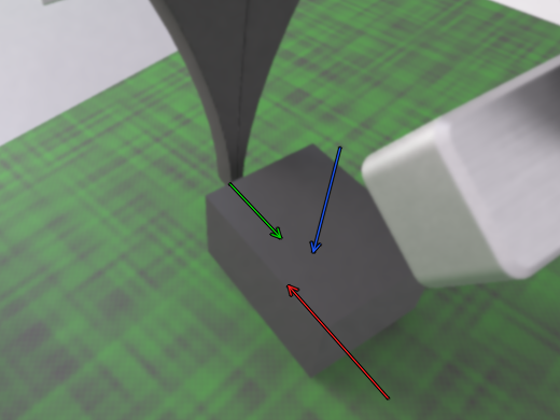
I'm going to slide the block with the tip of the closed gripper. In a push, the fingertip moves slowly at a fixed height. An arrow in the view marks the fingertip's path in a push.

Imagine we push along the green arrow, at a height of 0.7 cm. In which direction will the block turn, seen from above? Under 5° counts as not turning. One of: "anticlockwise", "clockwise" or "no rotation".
no rotation
